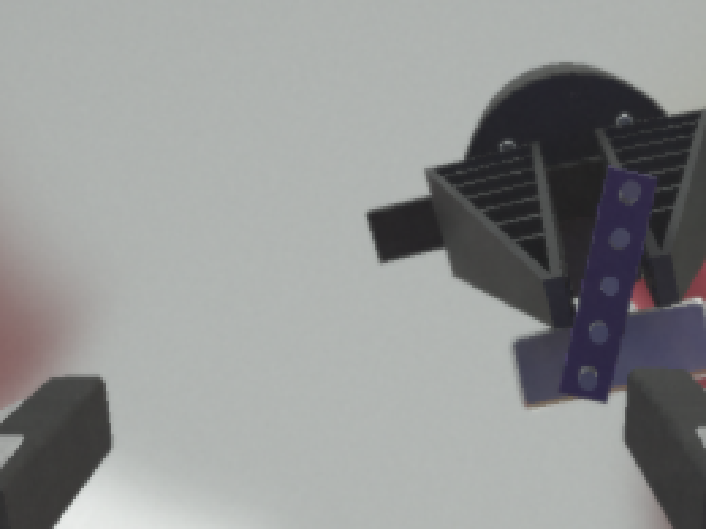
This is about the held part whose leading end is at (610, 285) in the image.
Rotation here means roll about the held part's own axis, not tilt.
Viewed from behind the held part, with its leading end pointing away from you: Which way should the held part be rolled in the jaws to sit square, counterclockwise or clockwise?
Clockwise
